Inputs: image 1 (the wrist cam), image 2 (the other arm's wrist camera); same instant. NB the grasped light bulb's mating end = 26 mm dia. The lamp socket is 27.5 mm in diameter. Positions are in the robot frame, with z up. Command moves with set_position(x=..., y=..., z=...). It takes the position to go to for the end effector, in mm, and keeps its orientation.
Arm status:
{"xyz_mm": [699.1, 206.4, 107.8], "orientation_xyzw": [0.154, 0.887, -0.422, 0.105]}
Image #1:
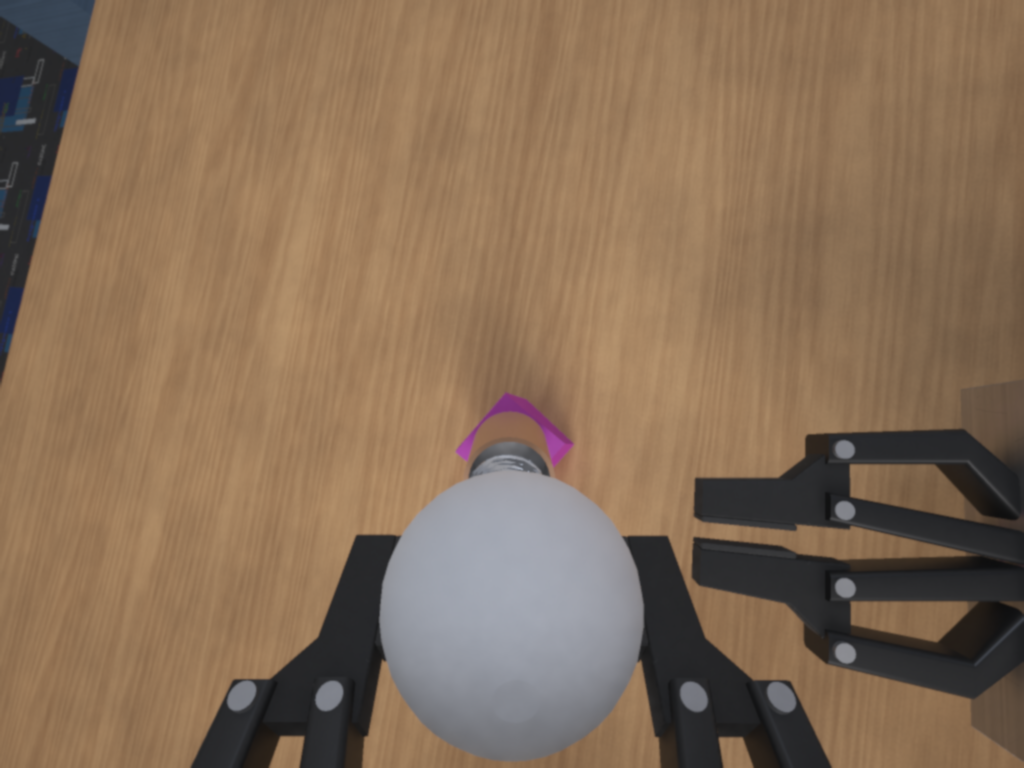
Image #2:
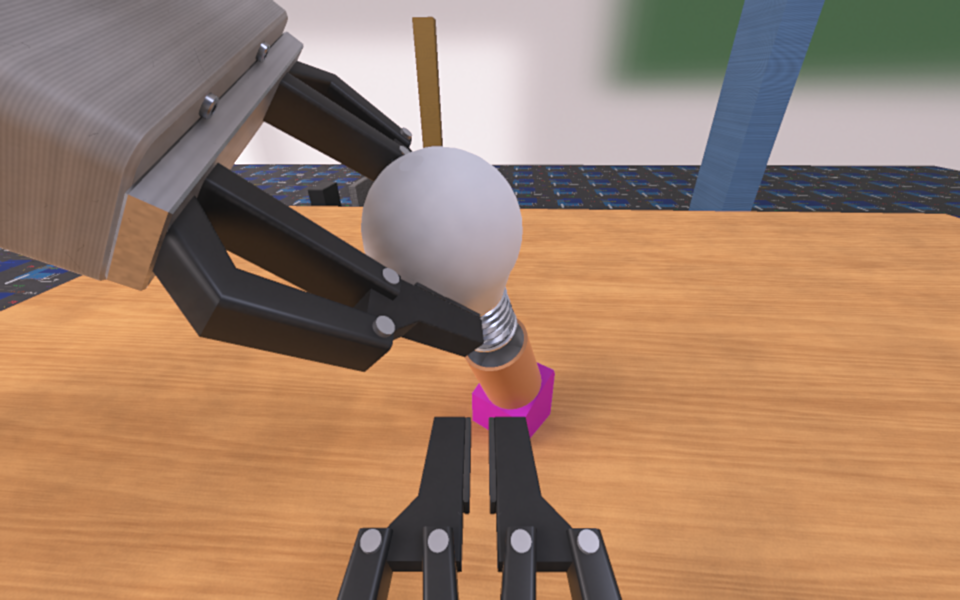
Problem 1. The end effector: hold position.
set_position(x=699.1, y=206.4, z=107.8)
